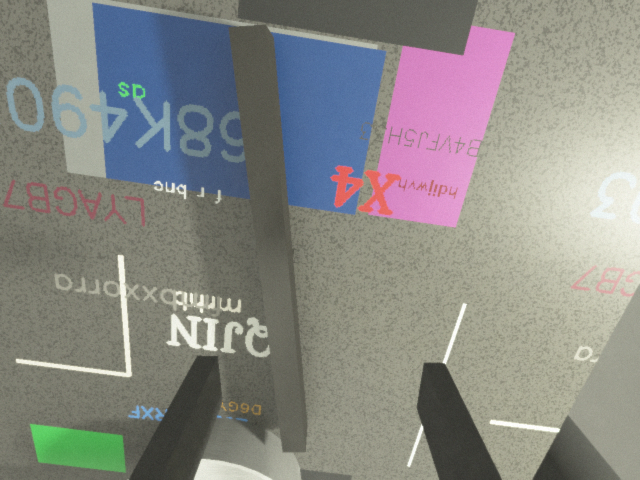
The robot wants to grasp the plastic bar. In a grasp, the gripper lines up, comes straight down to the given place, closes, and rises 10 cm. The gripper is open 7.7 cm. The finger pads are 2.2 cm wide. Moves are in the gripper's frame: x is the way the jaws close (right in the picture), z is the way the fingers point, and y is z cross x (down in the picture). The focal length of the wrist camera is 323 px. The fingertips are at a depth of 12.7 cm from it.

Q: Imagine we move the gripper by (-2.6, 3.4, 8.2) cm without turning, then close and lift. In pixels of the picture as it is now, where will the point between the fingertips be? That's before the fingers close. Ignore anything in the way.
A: (282, 326)

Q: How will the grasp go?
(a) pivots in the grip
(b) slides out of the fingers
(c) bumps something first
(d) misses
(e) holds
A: e

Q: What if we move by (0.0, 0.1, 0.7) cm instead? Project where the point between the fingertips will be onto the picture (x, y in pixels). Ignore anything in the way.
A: (319, 366)

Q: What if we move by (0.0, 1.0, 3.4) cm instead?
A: (320, 344)

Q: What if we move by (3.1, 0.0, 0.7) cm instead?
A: (396, 367)

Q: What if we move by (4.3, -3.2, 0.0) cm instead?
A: (442, 311)
